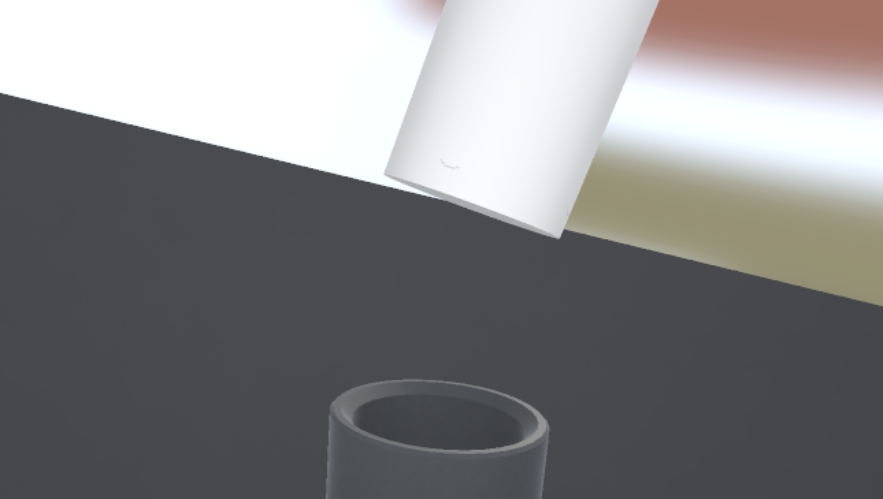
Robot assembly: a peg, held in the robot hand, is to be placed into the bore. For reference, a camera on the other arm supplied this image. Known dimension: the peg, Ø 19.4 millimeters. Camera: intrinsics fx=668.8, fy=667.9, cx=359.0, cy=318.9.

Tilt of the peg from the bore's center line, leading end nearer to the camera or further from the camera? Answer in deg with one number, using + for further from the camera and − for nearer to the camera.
-4
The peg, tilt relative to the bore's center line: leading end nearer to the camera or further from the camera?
Nearer
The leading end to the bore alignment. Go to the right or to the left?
Left
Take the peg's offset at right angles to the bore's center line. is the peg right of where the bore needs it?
yes
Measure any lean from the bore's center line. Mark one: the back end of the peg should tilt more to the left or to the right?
left
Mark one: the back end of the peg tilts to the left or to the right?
right
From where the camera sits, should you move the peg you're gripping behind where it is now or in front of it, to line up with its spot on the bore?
Behind
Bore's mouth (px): [438, 411]
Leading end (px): [470, 206]
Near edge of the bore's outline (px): [434, 443]
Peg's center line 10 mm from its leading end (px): [506, 113]
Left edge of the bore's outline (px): [353, 402]
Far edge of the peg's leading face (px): [467, 208]
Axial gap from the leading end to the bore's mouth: 2.4 cm
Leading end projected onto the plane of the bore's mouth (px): [452, 421]
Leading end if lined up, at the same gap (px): [454, 204]
